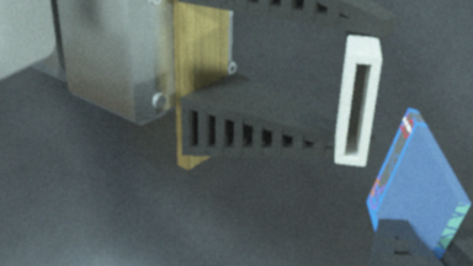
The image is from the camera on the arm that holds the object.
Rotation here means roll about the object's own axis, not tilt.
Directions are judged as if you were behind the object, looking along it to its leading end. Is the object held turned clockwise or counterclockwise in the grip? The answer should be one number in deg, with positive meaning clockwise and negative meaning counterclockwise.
13
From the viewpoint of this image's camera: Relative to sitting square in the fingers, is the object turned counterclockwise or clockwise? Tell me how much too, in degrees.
13 degrees clockwise
